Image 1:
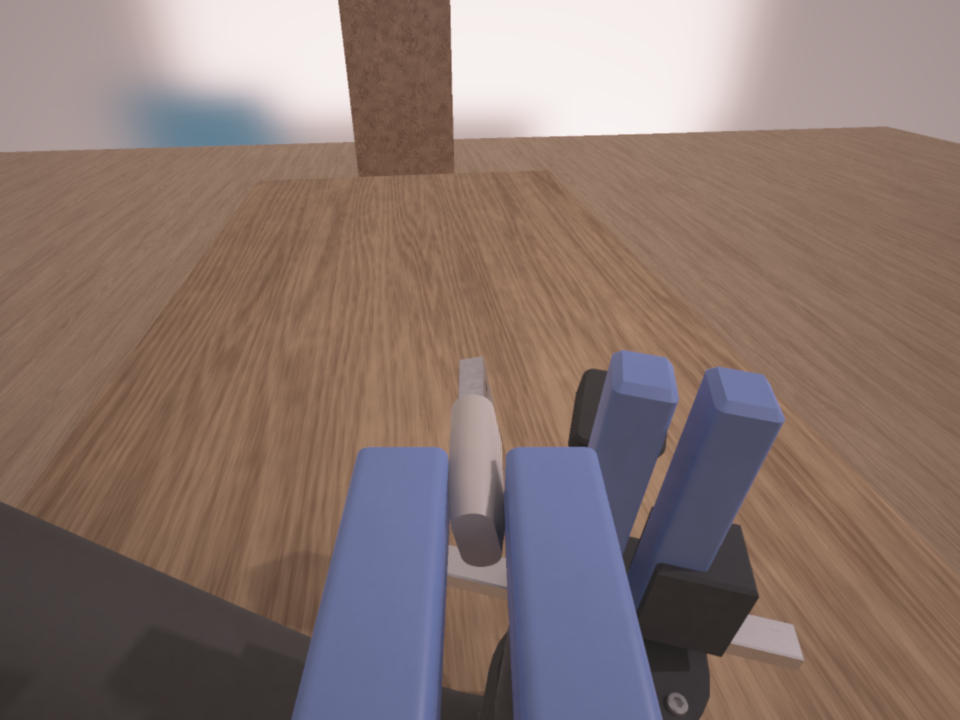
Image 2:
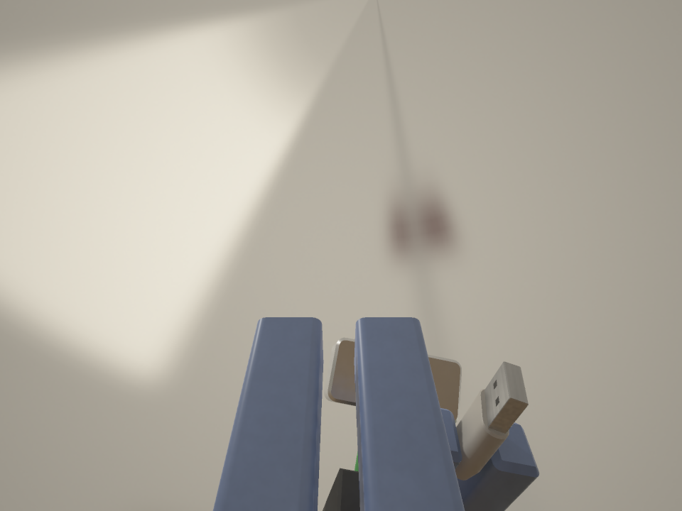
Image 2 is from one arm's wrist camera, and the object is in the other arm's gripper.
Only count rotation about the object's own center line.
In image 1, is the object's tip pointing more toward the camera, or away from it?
away
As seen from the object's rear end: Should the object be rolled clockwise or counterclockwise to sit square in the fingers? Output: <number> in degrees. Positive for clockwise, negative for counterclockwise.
+10.7
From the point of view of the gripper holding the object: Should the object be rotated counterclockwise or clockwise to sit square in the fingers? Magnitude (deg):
10.7 degrees clockwise
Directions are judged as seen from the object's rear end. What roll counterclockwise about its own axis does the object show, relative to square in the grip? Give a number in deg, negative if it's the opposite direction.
+10.7
